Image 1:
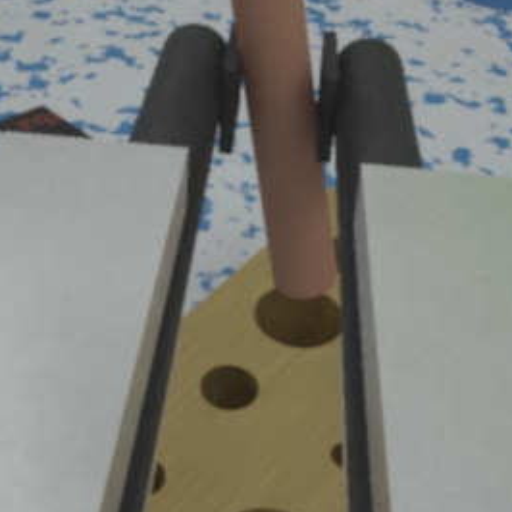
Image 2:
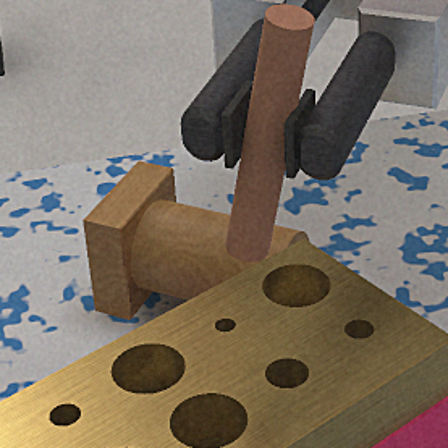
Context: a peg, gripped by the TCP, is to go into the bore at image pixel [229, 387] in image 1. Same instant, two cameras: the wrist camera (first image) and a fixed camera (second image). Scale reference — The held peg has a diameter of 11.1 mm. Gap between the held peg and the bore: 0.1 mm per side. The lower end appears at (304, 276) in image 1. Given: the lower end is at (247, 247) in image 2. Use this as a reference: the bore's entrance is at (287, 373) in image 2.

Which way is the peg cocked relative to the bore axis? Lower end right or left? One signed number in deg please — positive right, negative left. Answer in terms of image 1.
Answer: 11
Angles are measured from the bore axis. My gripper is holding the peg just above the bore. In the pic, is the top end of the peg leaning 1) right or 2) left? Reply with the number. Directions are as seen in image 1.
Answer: 2
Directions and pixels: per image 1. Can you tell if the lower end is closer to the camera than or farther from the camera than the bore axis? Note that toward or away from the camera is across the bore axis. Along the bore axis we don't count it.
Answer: Closer
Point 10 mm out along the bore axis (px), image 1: (232, 345)
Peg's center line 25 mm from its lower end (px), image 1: (287, 150)
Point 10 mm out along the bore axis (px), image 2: (286, 343)
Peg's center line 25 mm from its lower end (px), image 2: (262, 167)
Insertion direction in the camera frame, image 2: [0.04, 0.85, 0.53]
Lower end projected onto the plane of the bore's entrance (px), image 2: (252, 346)
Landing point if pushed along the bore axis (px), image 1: (290, 422)
